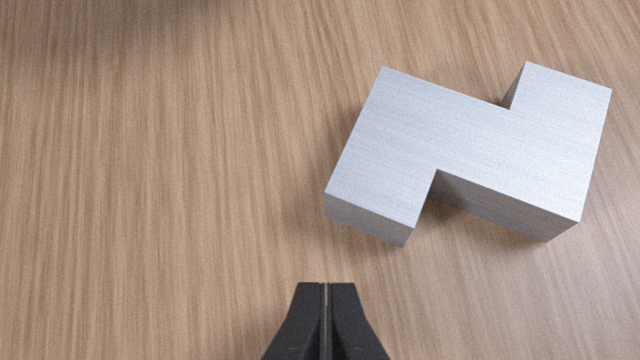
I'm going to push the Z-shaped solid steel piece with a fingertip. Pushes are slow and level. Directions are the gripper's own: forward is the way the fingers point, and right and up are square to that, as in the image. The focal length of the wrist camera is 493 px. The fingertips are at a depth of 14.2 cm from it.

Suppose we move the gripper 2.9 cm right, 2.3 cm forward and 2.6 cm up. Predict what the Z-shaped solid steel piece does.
It slides along with almost no turn.

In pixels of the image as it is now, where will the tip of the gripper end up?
[418, 205]

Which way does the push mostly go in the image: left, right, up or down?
up

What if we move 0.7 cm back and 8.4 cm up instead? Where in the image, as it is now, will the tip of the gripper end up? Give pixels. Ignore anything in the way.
[326, 10]

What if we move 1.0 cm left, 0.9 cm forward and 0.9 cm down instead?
[294, 327]
